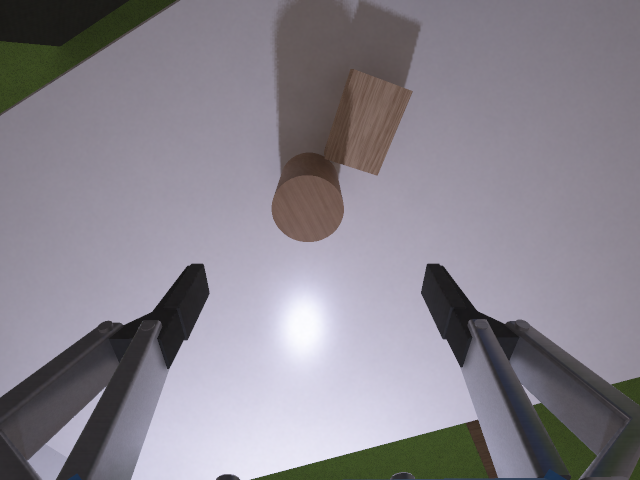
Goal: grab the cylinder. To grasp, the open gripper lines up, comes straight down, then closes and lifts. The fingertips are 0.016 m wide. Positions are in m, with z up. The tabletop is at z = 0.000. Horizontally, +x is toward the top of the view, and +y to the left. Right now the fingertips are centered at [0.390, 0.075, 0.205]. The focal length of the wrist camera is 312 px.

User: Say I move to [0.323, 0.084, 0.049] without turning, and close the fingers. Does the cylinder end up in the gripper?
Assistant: No.

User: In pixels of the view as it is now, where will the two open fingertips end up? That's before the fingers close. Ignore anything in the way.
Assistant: [255, 243] and [358, 243]

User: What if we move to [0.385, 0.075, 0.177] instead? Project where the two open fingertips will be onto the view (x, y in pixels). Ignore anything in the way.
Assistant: [223, 258] and [407, 258]

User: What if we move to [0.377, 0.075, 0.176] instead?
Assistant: [225, 268] and [405, 267]
